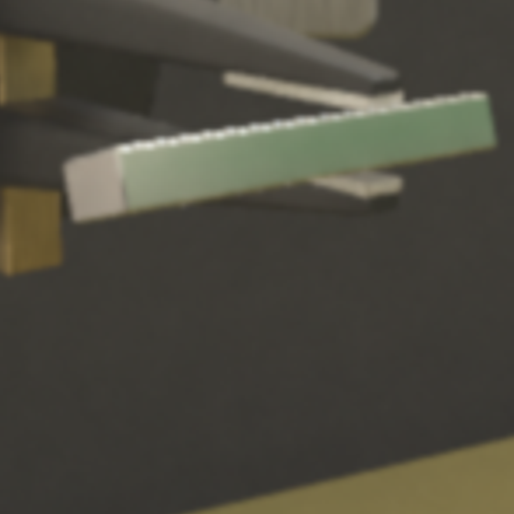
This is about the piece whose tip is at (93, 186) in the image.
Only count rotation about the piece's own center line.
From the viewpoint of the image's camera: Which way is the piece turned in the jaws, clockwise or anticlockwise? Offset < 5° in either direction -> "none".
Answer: anticlockwise
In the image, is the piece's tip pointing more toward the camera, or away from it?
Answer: toward
